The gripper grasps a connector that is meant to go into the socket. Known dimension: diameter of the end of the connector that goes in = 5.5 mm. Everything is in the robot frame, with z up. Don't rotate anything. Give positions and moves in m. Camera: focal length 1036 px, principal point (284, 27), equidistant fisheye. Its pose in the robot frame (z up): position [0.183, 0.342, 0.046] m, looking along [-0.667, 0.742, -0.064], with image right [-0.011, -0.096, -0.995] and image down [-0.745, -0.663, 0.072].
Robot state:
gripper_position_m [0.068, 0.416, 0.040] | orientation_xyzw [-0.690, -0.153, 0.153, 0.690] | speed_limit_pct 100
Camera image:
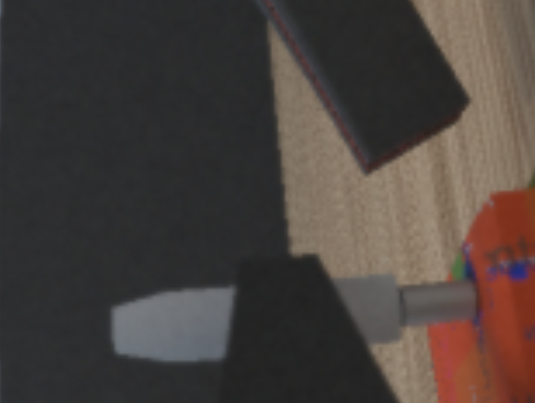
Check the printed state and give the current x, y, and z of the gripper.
[0.068, 0.416, 0.040]
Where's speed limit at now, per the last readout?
100%
